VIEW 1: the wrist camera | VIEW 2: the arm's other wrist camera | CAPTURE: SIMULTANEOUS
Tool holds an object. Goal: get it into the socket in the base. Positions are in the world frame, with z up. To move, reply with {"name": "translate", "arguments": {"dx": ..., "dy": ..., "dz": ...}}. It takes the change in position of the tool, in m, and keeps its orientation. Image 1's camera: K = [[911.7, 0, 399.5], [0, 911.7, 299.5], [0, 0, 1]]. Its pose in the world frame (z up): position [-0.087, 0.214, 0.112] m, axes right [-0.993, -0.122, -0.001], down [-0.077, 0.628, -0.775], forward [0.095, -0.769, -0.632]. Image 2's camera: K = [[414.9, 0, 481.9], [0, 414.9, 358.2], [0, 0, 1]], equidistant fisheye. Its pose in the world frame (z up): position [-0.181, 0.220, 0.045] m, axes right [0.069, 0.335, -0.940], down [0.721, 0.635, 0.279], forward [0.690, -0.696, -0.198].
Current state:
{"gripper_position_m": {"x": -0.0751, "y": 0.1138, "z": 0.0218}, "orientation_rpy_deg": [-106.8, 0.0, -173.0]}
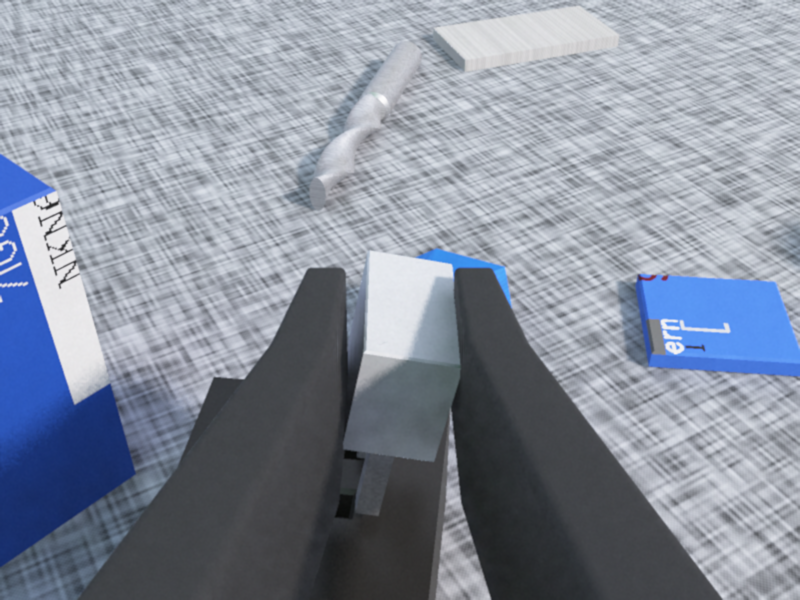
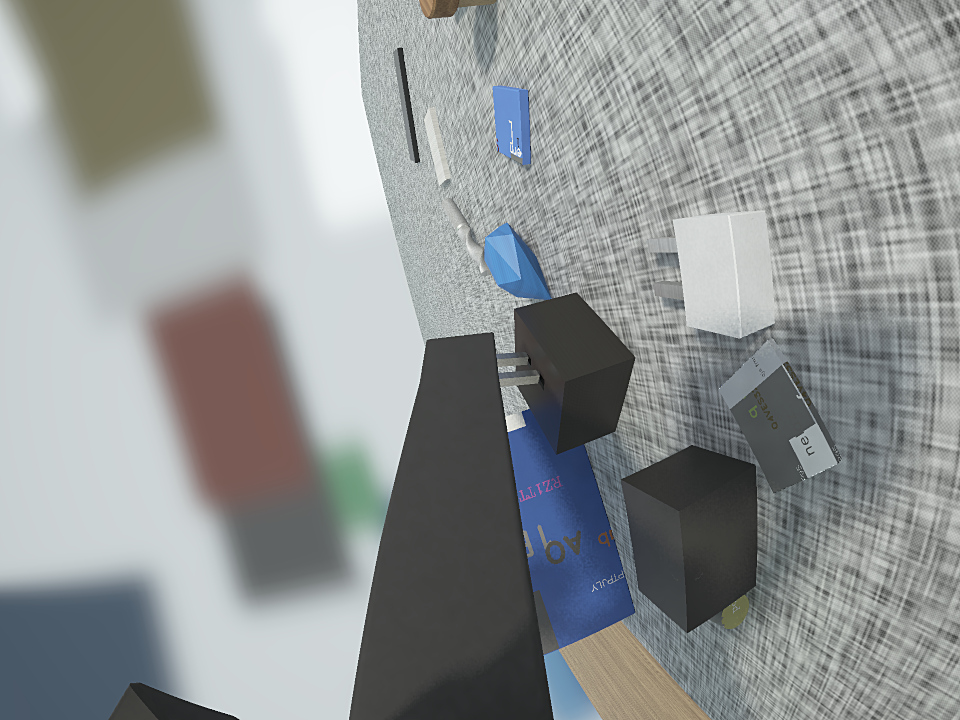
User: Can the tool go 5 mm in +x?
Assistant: {"name": "translate", "arguments": {"dx": 0.0050, "dy": 0.0000, "dz": 0.0000}}

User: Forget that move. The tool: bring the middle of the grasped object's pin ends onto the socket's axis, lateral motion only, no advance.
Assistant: {"name": "translate", "arguments": {"dx": 0.0045, "dy": -0.0022, "dz": 0.0000}}
